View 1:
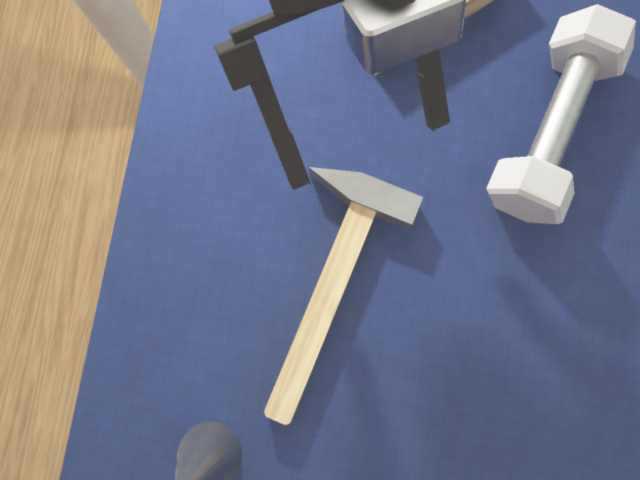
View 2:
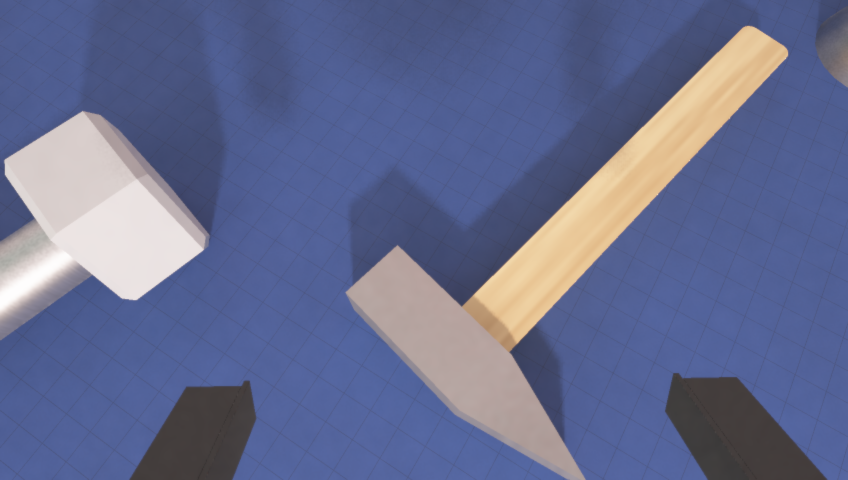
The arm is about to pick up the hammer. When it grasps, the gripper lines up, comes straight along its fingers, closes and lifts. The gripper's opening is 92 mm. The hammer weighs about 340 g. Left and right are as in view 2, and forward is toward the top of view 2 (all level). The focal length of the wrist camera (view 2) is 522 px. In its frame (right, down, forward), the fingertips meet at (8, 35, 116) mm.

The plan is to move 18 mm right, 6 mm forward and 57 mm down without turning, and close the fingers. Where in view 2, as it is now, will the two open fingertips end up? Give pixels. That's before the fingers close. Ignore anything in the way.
(362, 393) and (642, 388)

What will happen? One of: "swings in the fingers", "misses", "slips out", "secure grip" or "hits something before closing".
secure grip
